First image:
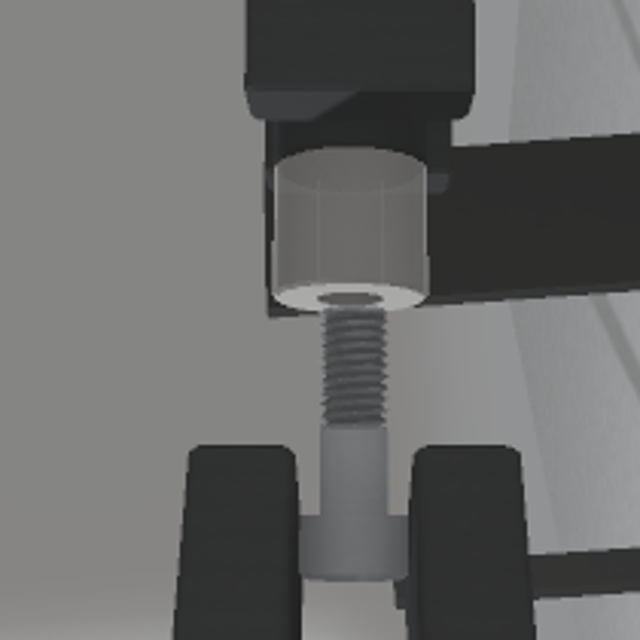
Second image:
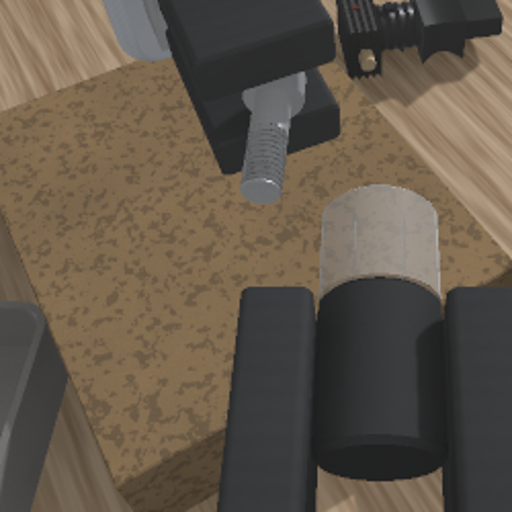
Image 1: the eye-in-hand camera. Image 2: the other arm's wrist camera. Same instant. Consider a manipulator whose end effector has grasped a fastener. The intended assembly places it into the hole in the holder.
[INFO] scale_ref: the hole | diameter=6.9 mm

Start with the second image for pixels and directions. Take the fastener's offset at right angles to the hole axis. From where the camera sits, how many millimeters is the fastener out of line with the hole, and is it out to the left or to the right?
17 mm, to the left

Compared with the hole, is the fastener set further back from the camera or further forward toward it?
Further back

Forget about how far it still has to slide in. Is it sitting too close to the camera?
No
